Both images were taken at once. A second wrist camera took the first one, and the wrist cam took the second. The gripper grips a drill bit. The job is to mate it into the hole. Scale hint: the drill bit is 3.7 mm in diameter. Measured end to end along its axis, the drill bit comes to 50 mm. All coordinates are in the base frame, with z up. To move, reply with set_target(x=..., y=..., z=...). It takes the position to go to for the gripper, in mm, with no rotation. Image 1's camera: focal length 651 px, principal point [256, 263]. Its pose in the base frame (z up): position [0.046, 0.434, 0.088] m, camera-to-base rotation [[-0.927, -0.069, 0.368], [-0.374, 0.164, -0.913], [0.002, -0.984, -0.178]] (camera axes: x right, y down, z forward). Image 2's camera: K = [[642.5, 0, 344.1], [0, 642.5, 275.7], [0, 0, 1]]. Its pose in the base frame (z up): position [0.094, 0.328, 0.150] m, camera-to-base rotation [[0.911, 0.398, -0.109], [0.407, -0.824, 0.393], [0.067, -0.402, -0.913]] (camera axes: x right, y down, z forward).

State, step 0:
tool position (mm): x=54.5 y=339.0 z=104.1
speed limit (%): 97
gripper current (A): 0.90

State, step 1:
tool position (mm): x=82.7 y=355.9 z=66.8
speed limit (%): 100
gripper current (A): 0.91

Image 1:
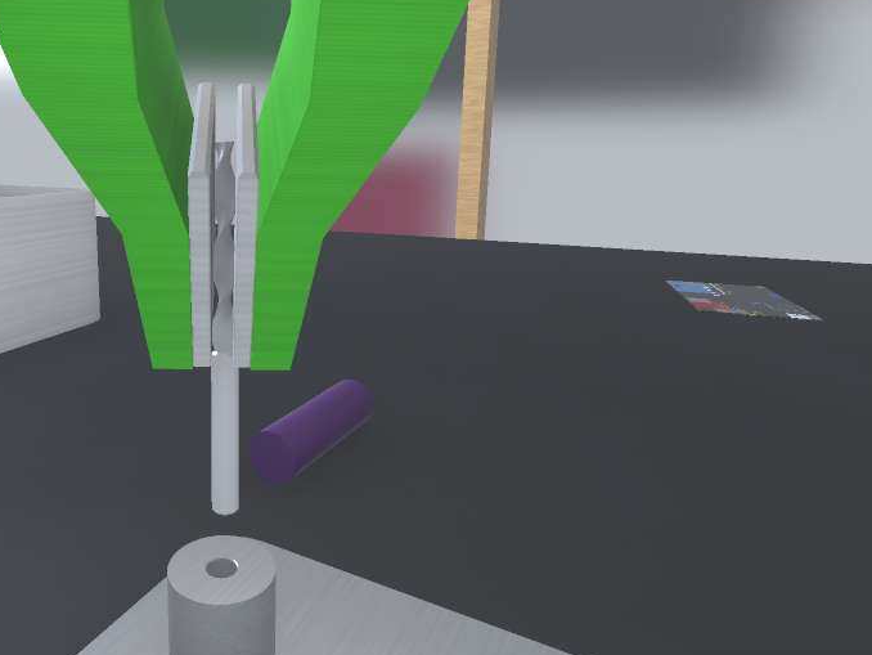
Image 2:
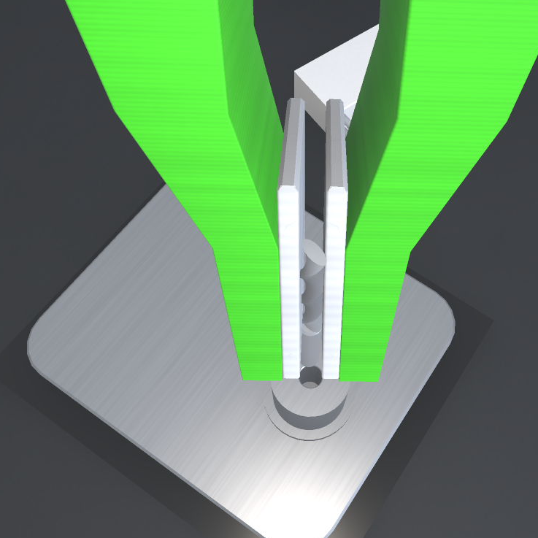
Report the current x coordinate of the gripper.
82.7 mm

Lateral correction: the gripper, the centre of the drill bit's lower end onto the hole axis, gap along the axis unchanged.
set_target(x=83.6, y=355.3, z=66.8)

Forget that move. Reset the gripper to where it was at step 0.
set_target(x=54.5, y=339.0, z=104.1)
